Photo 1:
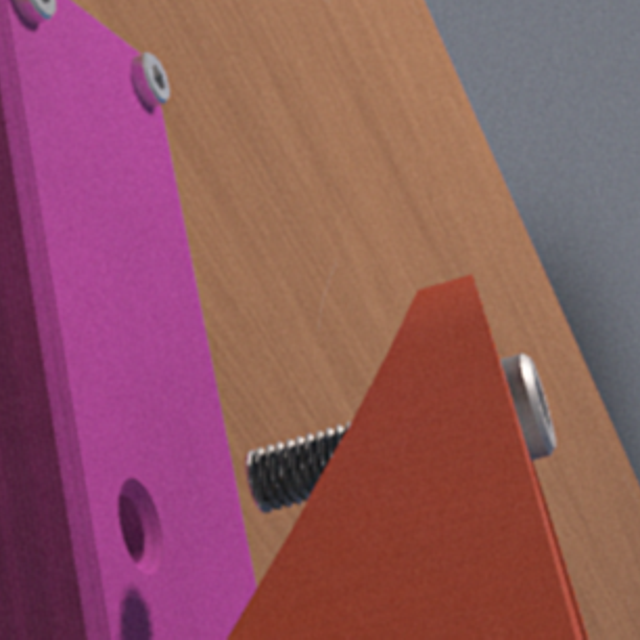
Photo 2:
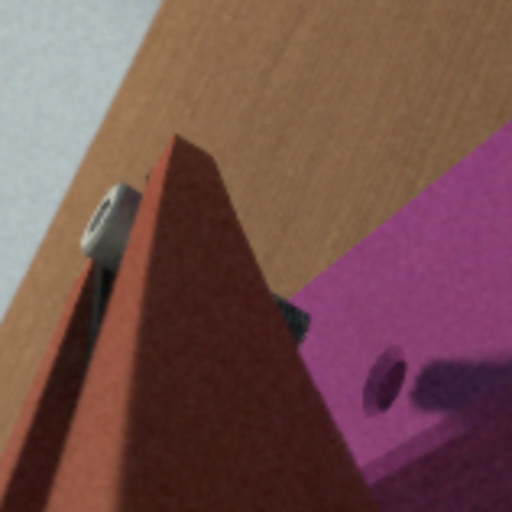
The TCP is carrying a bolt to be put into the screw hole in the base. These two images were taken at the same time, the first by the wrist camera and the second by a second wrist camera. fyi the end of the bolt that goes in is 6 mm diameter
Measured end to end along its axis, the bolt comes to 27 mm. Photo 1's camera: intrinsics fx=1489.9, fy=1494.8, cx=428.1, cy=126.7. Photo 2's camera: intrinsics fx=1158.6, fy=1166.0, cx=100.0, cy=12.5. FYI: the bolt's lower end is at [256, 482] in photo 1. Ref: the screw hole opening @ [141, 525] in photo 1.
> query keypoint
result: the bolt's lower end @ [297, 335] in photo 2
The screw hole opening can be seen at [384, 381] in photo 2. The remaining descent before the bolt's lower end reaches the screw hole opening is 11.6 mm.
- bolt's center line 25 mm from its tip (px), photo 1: [519, 409]
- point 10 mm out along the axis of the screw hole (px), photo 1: [240, 495]
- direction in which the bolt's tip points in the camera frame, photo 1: [-0.95, 0.29, 0.11]
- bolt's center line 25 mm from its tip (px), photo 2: [115, 225]
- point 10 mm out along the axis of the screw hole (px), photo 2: [311, 342]
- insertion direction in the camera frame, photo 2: [0.87, 0.48, 0.11]
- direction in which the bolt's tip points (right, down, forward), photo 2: [0.85, 0.53, 0.08]
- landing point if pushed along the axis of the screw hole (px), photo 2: [380, 380]
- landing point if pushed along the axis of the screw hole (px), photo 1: [141, 517]

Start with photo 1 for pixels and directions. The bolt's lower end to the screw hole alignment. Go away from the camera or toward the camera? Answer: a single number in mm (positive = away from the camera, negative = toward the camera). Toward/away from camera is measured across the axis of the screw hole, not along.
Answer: -0.6

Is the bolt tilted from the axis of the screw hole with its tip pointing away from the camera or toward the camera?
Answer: toward

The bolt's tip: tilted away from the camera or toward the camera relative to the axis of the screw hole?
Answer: toward

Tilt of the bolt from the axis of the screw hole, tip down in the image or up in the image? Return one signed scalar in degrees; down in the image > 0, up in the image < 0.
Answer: -1

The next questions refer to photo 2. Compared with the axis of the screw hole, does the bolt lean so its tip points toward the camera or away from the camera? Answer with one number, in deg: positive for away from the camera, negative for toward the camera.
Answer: -2

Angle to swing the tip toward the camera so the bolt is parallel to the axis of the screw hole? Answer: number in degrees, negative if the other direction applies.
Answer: -2
